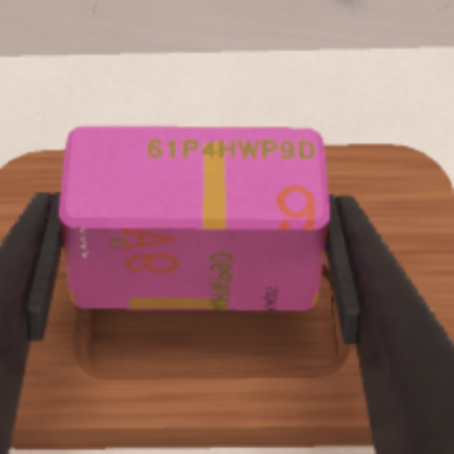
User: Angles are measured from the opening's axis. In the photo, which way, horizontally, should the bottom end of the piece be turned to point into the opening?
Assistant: Right
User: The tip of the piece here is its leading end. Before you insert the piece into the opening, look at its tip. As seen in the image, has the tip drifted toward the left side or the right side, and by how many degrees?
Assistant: The left side, 2.7 degrees
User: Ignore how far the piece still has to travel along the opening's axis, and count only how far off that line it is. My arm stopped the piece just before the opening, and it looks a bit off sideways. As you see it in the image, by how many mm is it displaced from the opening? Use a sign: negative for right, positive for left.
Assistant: +2.0 mm
